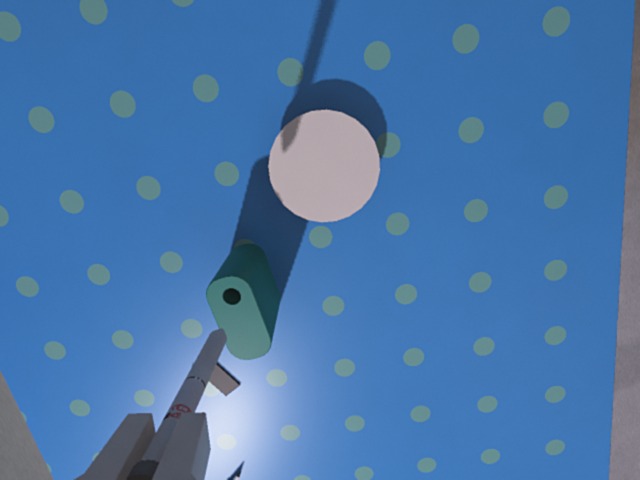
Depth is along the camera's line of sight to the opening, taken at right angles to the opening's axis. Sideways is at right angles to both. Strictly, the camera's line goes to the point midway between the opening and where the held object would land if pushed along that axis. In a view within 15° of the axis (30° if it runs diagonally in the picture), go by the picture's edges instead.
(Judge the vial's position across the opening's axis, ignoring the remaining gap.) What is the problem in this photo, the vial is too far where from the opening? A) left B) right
B

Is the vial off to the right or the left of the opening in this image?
The right

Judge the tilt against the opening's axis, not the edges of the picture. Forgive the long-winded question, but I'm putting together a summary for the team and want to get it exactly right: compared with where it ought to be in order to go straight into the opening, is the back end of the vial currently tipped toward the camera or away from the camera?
Toward

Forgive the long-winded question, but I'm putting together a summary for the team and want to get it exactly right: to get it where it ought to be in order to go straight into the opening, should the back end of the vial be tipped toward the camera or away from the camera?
Away

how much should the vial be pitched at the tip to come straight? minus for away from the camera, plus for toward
+2°
